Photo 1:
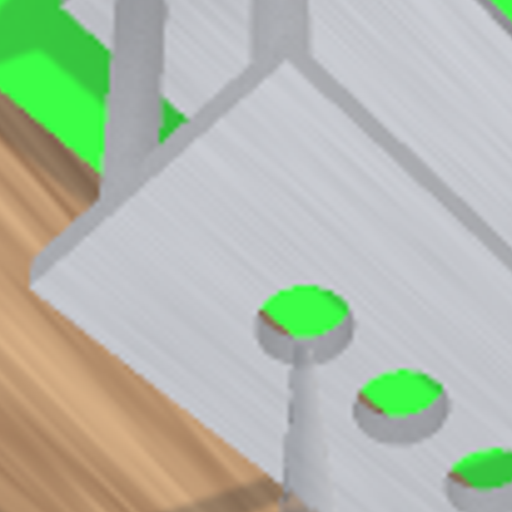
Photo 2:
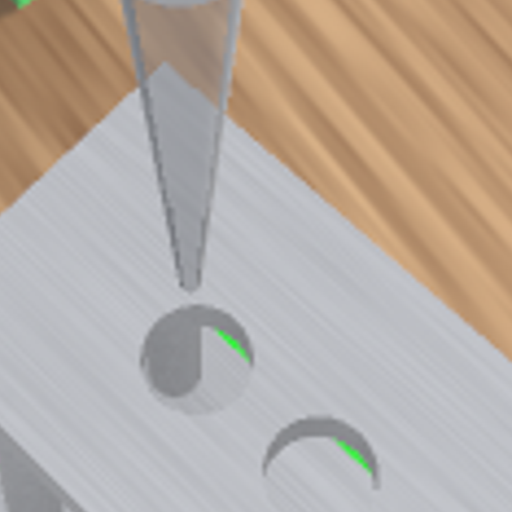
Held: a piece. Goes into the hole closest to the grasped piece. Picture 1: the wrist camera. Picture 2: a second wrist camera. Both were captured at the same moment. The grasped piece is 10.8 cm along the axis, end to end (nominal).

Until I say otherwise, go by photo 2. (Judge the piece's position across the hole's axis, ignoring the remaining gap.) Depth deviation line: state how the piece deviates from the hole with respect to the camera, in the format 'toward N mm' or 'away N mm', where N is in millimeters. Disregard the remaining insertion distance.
away 3 mm

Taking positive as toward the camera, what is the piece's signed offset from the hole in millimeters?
-3 mm
